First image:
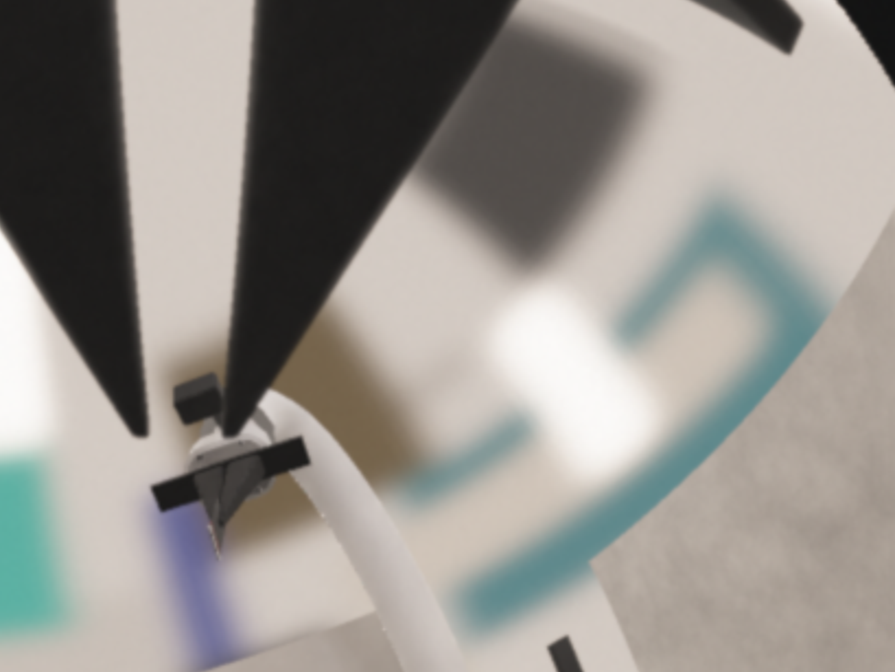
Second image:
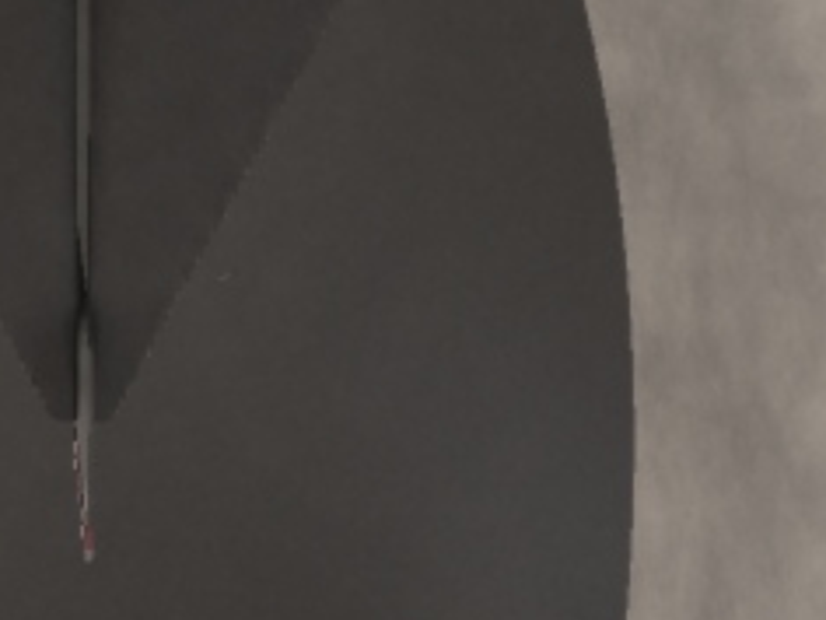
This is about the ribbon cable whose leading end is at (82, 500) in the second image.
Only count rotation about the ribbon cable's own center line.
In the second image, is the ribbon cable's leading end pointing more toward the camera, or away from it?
away

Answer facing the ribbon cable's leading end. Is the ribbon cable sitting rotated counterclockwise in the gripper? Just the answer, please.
no

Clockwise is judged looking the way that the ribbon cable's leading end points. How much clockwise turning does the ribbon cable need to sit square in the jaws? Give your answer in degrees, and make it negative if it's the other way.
+5
